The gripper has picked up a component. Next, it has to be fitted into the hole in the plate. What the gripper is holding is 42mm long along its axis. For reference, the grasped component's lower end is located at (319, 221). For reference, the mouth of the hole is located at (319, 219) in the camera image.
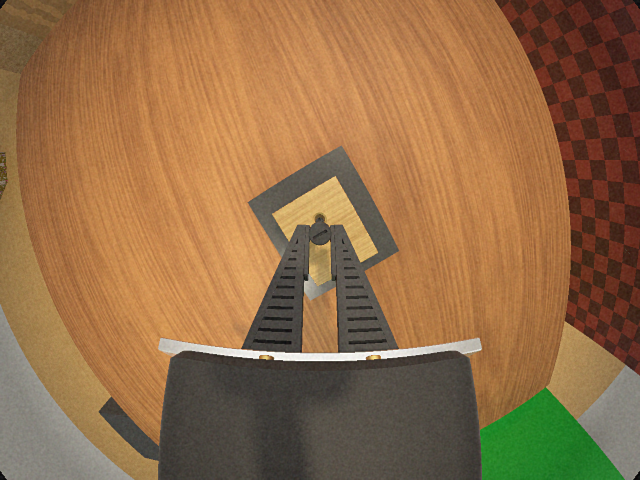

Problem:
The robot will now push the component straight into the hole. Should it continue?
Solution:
Yes. It's lined up and straight, so guide it straight in.
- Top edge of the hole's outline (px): (319, 214)
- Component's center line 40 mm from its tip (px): (319, 233)
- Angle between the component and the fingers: 38°
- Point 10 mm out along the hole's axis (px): (319, 221)
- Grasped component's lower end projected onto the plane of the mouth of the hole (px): (319, 219)
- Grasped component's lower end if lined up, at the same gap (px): (319, 222)
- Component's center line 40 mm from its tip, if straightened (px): (319, 232)
